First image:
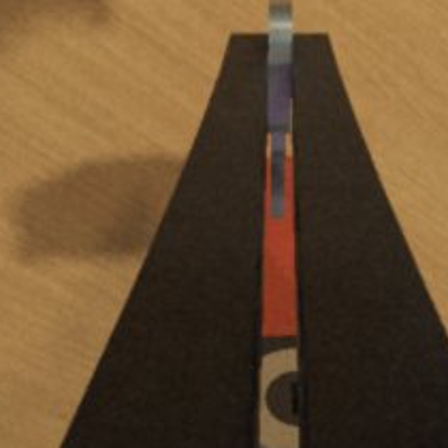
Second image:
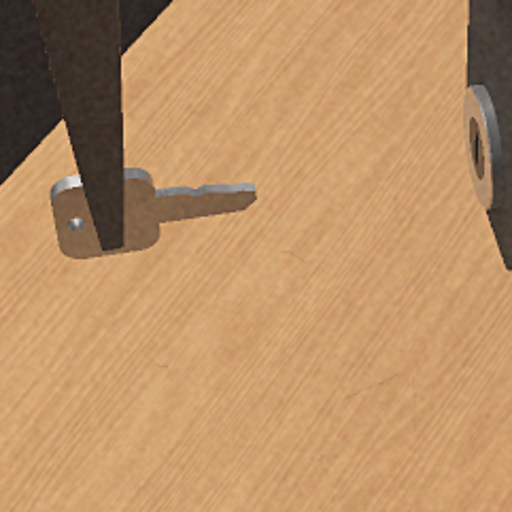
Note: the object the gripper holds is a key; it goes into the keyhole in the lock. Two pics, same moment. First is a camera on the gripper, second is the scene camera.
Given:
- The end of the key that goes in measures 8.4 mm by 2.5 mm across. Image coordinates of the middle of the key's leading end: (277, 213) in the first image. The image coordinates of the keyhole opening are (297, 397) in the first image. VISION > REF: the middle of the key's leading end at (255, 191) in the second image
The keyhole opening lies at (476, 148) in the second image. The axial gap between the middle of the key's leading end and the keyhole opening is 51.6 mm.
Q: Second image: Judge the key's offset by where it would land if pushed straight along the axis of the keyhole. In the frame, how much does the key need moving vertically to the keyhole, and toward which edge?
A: 1.9 mm, toward the top edge

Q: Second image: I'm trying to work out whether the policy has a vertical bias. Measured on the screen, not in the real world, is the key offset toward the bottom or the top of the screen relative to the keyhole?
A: Bottom

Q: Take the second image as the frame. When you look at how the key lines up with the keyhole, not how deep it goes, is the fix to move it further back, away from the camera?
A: Yes

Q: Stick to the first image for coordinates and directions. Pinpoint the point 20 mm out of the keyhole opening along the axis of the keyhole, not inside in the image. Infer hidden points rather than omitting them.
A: (298, 330)

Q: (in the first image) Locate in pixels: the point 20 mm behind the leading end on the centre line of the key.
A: (278, 121)

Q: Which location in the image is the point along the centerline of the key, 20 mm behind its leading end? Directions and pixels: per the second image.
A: (166, 204)

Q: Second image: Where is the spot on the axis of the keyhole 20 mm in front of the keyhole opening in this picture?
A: (390, 161)

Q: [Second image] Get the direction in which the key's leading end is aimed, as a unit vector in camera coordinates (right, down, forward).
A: [0.98, -0.16, 0.09]

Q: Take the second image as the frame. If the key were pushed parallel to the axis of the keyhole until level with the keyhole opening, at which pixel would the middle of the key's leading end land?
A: (481, 156)

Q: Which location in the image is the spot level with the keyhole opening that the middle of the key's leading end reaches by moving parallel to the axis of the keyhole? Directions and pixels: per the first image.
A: (277, 404)

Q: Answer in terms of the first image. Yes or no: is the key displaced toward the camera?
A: Yes
